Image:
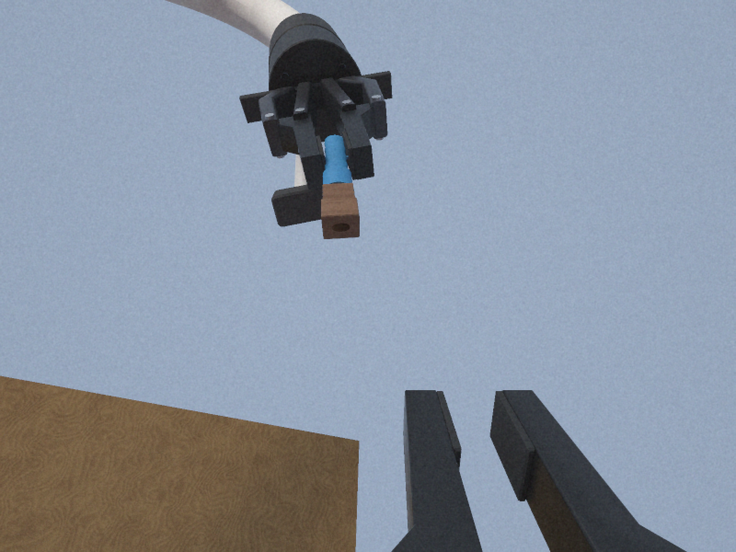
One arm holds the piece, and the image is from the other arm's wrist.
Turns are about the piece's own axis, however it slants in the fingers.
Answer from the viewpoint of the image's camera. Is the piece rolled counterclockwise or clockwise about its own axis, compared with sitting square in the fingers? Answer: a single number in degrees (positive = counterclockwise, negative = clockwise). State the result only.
-6
